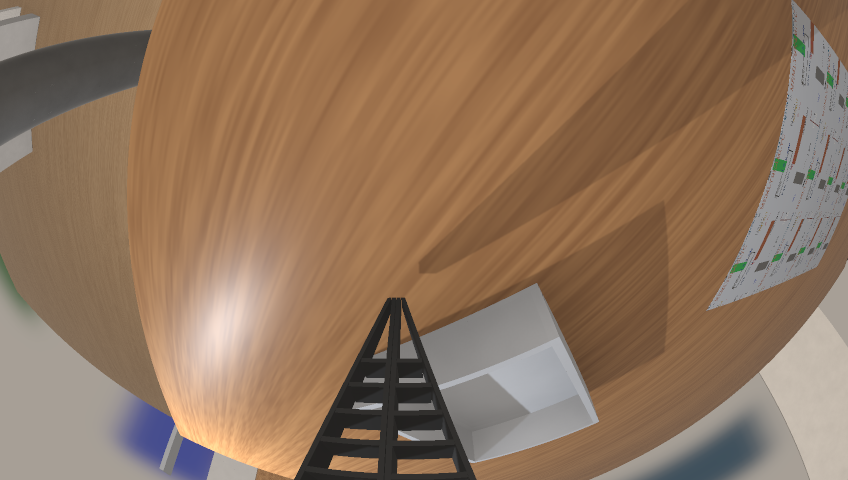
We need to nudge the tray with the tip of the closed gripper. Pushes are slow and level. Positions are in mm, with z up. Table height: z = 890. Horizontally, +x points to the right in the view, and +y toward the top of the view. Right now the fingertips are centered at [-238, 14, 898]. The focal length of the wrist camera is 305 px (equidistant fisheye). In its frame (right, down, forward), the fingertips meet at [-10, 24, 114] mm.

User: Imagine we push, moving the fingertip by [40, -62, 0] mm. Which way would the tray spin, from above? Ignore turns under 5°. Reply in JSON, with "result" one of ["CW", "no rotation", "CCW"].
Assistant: {"result": "no rotation"}
